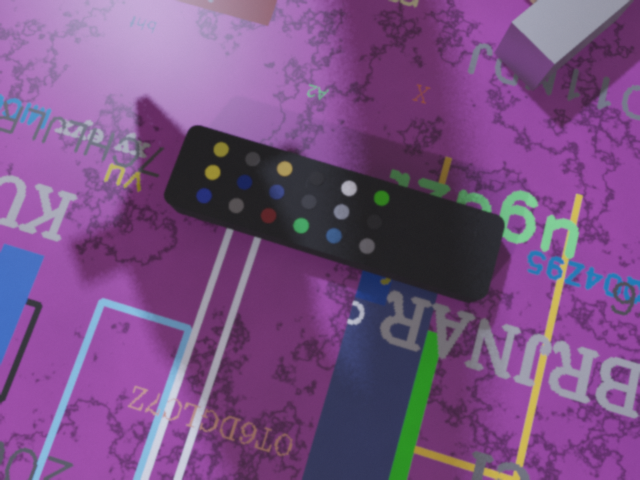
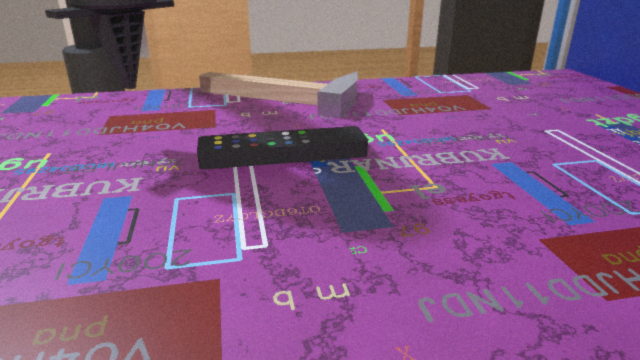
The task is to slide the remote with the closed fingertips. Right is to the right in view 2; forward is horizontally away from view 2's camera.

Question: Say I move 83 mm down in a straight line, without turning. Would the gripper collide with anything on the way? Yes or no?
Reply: Yes
